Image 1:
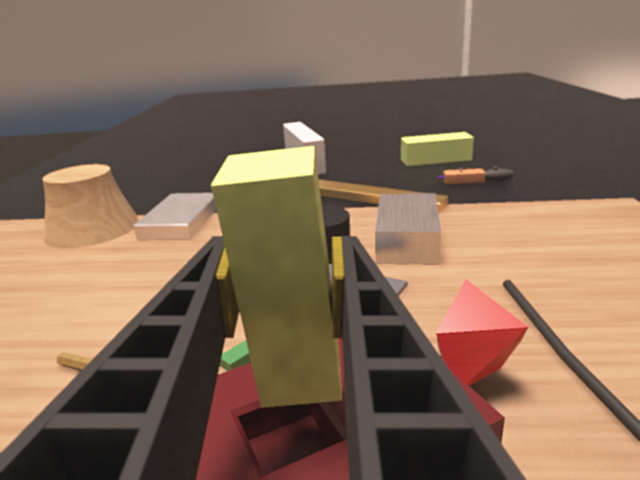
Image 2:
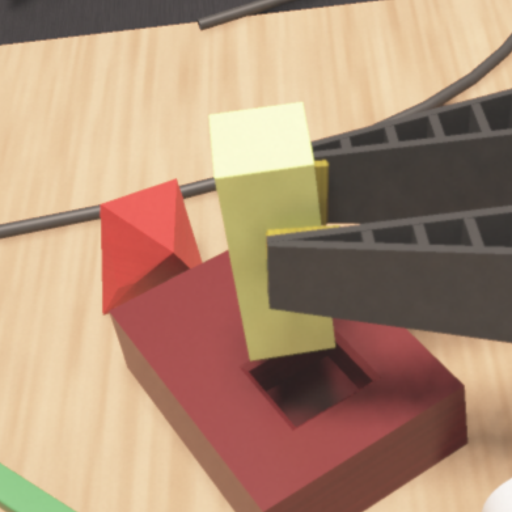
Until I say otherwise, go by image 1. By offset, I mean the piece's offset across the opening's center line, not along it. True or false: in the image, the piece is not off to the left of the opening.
True
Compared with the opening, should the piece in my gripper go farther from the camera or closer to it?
It should go closer to the camera.
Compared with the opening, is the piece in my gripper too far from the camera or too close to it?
It's too far from the camera.
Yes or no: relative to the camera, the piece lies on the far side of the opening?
Yes
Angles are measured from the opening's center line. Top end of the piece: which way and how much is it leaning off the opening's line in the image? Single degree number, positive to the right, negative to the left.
-3°
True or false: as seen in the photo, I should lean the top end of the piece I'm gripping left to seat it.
False
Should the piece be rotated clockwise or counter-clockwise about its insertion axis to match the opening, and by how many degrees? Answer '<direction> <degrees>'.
counter-clockwise 26
